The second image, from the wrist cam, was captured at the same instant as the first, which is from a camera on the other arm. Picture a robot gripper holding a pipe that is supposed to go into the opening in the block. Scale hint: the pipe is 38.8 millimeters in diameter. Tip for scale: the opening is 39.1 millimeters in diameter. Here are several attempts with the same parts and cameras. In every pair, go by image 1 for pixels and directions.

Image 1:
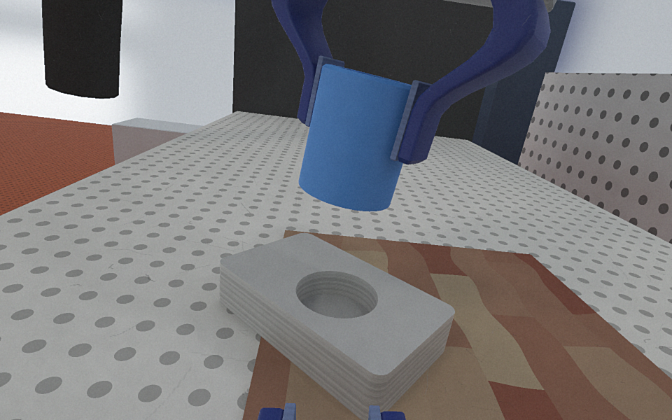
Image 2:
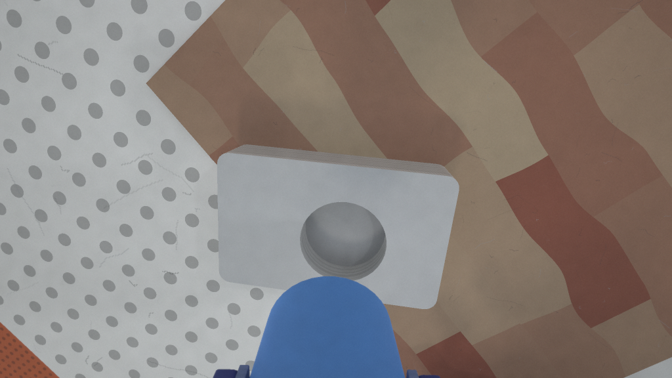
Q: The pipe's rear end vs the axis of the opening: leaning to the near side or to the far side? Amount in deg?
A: near side, 1 degree

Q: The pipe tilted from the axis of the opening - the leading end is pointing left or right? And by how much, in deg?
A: left, 6 degrees

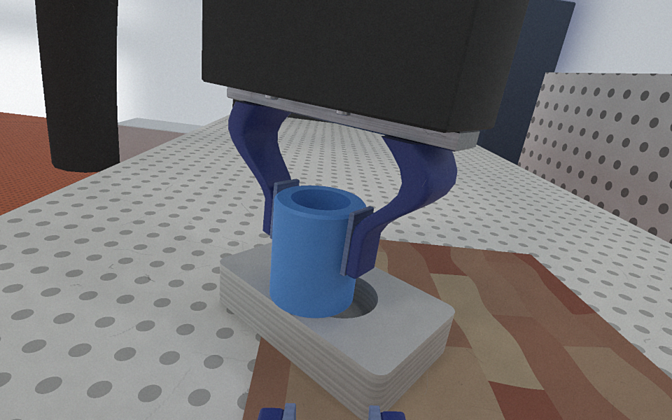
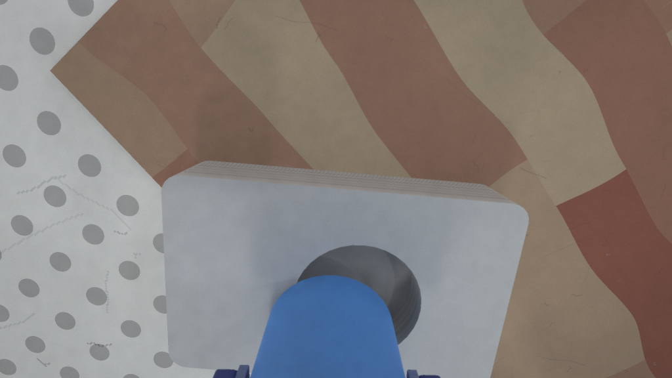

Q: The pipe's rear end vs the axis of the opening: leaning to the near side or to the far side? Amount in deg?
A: near side, 1 degree

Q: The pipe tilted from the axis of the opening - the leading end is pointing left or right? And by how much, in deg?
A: right, 1 degree

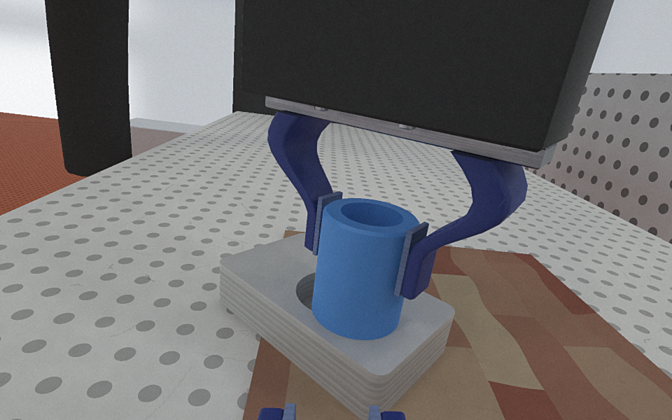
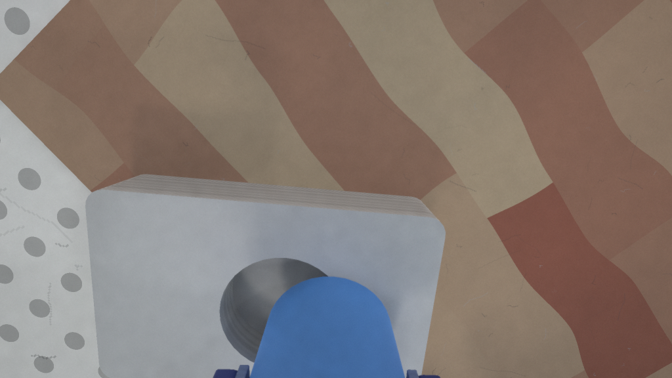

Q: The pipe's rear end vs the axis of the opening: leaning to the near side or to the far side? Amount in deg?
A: 0 degrees

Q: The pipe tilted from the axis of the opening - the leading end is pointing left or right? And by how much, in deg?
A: 0 degrees
